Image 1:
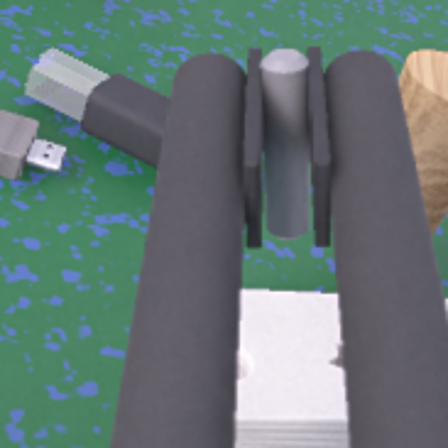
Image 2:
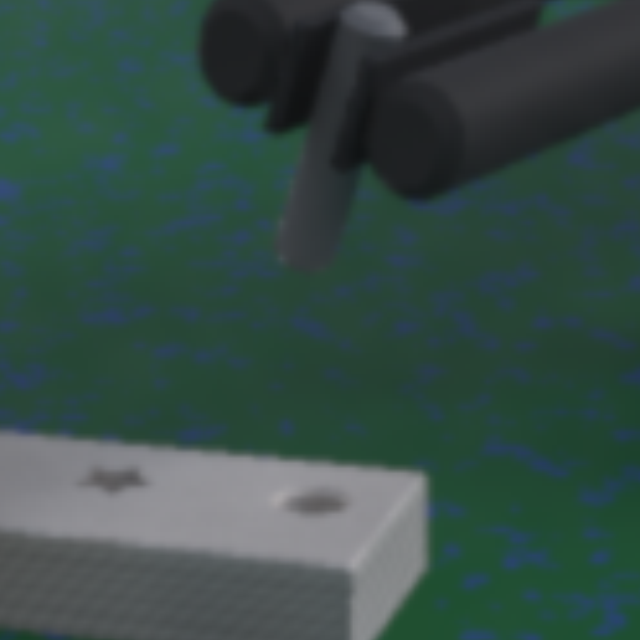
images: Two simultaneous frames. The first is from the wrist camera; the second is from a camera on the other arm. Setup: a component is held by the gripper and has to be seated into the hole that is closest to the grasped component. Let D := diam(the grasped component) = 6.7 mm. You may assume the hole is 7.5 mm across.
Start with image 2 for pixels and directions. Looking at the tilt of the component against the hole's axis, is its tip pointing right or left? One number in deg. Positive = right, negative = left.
-14.8
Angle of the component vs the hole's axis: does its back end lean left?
No
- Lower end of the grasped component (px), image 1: (288,232)
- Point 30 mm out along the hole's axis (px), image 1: (286,214)
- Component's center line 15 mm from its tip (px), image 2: (338,139)
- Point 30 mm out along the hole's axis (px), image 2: (312,236)
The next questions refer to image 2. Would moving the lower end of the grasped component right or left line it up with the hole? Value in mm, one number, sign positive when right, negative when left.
1
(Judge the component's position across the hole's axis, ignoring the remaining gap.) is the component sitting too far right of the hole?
no
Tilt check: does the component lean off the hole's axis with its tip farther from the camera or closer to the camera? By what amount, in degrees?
12.3° farther
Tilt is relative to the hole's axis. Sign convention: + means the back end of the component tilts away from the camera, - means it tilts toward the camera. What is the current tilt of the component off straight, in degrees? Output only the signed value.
-12.3
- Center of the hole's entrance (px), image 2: (312,500)
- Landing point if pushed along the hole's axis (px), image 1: (236,361)
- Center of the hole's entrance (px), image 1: (228,360)
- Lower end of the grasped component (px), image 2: (301,262)
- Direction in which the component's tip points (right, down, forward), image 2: [-0.20, 0.82, 0.53]
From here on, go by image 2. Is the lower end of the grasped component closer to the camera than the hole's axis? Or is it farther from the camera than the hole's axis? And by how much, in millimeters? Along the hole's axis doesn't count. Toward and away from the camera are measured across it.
1 mm farther
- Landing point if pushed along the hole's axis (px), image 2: (301,498)
